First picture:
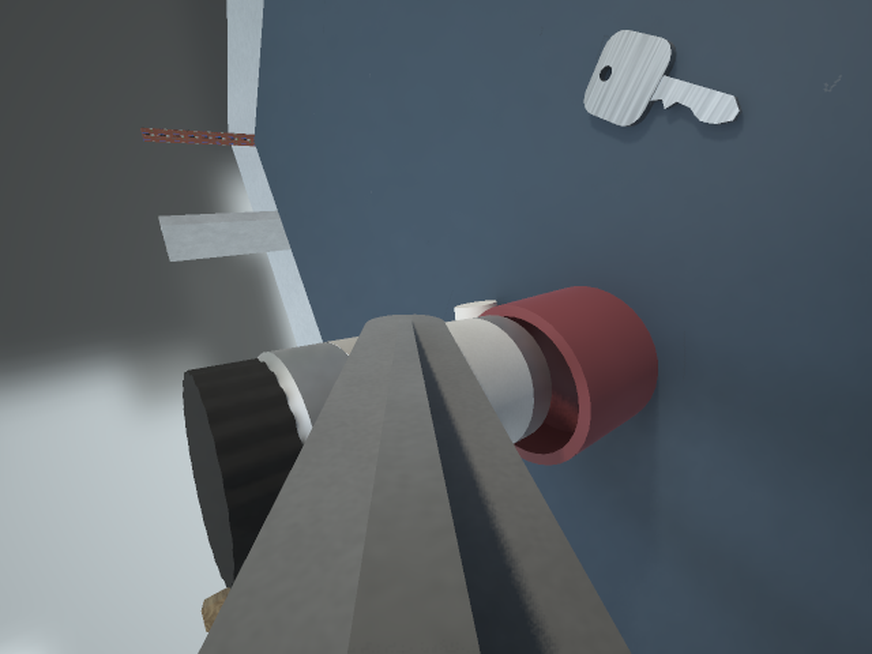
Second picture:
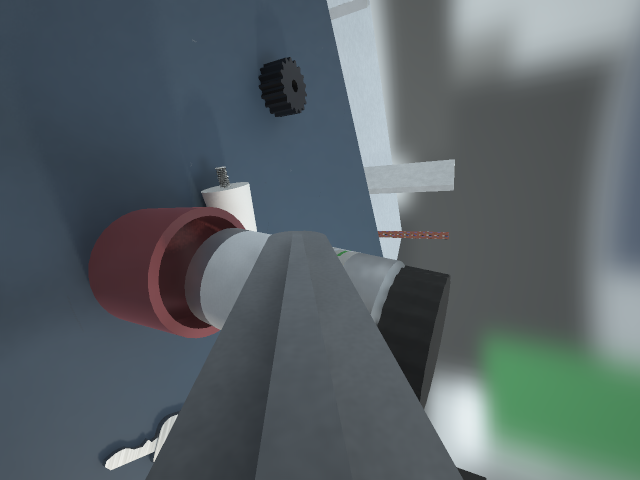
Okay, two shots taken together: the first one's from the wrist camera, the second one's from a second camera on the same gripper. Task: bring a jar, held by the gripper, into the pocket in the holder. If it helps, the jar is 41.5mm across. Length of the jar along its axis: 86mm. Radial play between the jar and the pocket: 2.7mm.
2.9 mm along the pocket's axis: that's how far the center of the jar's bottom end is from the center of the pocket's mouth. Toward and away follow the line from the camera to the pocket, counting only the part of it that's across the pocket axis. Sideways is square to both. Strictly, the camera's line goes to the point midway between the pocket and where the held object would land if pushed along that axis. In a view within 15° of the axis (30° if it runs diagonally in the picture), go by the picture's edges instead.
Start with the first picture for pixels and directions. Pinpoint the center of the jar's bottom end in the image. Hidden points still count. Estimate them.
(499, 375)
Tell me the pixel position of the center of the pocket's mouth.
(516, 385)
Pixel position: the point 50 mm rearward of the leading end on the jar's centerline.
(370, 419)
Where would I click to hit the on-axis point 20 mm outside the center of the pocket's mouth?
(470, 405)
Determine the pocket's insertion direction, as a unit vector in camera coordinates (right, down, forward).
[0.81, -0.22, 0.54]
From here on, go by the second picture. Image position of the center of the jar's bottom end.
(226, 274)
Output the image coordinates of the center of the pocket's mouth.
(212, 271)
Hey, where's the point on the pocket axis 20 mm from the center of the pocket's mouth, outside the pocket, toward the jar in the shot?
(249, 275)
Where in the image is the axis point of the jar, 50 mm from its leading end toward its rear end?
(325, 307)
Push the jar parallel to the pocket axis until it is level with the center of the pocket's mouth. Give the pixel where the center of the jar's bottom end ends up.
(221, 273)
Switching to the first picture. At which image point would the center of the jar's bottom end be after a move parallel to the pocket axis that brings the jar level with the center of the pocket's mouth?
(505, 373)
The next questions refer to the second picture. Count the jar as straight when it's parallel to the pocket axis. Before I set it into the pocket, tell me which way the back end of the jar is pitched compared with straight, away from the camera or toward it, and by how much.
Toward the camera by 3°
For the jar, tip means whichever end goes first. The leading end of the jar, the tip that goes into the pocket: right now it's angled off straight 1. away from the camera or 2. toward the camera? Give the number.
1
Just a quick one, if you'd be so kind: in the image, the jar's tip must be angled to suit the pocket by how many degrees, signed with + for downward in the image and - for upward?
+8°
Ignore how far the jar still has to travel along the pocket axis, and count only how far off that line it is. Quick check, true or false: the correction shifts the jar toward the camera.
True
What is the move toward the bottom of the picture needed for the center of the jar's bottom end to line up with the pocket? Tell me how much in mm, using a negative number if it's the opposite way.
-1
